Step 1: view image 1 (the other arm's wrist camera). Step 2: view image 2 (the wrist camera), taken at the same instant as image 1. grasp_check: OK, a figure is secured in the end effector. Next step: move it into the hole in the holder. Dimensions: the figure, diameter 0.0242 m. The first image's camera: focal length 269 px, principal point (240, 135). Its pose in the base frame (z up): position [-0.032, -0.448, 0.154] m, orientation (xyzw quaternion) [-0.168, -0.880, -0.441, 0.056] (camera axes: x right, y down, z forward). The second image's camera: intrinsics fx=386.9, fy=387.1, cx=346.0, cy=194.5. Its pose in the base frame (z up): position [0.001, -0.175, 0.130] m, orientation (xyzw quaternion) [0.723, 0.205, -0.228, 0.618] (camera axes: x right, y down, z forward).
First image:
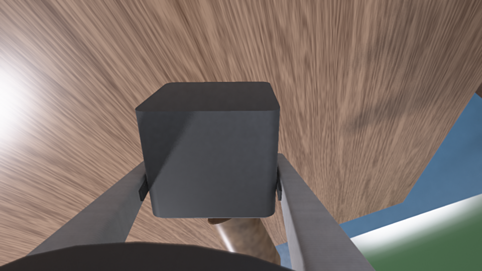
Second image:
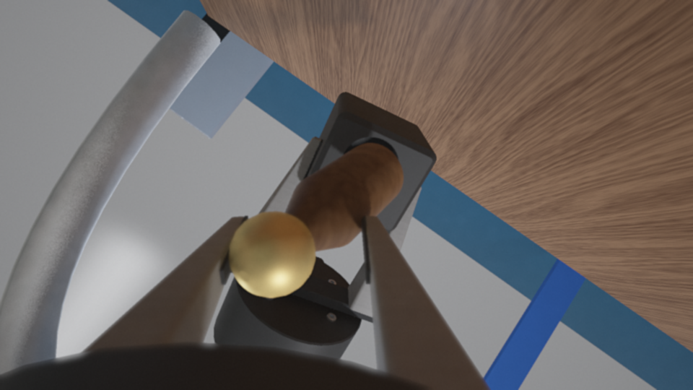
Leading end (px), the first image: (228, 208)
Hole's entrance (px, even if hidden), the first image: (224, 181)
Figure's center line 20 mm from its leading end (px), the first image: (245, 240)
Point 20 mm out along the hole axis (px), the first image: (225, 215)
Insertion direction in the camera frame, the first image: [-0.01, -0.92, -0.39]
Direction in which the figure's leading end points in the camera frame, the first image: [-0.45, -0.88, -0.15]
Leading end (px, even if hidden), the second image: (374, 173)
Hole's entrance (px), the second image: (370, 164)
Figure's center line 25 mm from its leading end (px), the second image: (342, 198)
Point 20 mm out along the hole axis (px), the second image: (373, 183)
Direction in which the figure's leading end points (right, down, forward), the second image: [0.48, -0.38, 0.79]
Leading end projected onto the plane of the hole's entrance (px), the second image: (371, 156)
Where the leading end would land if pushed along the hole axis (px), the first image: (227, 177)
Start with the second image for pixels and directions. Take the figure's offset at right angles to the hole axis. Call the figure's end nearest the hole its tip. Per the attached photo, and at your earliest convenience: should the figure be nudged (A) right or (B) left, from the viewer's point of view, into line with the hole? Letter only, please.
B
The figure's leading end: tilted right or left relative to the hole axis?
Right
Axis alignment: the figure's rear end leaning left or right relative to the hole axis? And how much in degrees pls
28° left
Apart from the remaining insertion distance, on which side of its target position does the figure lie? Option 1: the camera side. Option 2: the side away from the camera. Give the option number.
1
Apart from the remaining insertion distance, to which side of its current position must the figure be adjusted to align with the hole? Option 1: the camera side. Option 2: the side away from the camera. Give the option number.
2
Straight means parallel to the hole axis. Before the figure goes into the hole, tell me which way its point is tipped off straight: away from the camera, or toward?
Away
